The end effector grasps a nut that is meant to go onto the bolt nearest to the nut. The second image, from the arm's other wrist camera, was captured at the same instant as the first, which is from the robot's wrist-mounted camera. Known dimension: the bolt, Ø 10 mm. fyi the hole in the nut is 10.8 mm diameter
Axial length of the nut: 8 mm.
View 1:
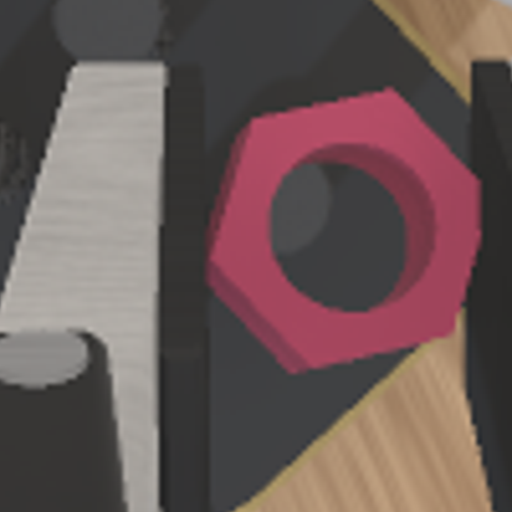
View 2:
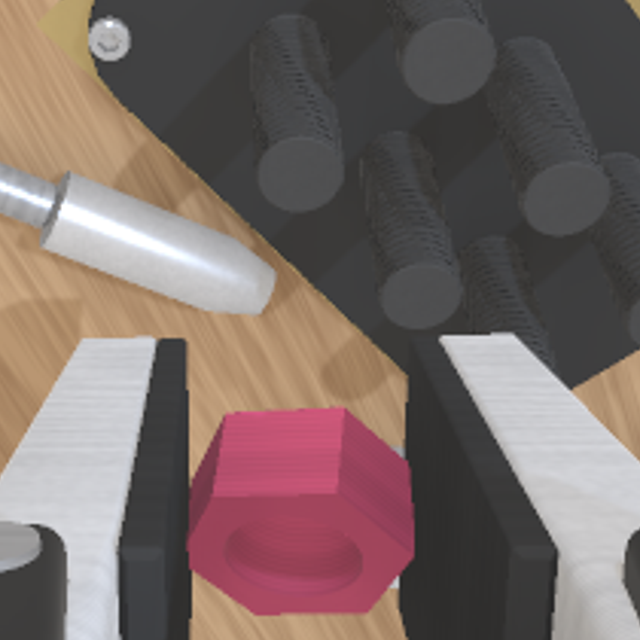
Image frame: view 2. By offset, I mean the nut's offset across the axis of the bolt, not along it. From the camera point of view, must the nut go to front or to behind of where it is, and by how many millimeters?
To behind, 1.9 mm
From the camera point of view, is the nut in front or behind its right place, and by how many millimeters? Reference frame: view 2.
In front, 1.9 mm
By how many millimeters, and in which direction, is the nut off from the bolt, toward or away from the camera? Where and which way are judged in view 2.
1.9 mm toward the camera
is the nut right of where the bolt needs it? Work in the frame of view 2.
no
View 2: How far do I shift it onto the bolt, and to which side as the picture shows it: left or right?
1.8 mm to the right
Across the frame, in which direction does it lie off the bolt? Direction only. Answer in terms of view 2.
left
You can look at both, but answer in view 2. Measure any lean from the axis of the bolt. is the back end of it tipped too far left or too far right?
left
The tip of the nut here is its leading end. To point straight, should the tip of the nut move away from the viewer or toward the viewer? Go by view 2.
away
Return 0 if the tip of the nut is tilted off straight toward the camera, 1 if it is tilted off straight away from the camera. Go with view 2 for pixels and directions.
0
